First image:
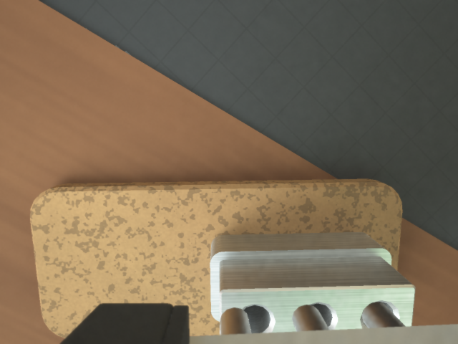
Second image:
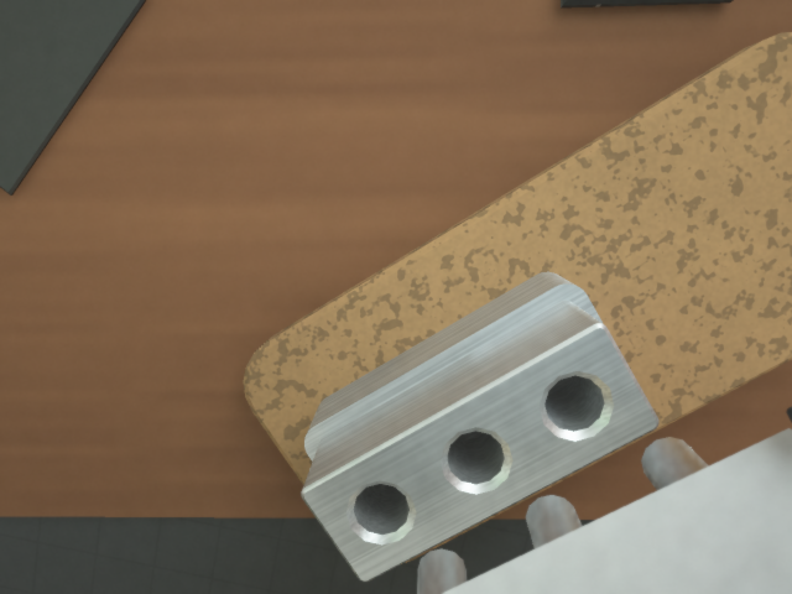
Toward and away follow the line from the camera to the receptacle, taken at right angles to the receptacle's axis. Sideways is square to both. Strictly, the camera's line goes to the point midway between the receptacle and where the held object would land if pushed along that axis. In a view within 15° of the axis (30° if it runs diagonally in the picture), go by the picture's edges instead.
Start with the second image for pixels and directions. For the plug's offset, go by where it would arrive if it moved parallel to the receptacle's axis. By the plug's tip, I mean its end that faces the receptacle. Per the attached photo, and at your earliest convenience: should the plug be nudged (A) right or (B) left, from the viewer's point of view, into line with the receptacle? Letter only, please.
B

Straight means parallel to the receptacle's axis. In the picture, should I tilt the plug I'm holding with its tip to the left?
Yes

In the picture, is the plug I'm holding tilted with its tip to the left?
No

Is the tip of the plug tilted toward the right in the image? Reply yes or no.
yes

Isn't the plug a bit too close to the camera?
No
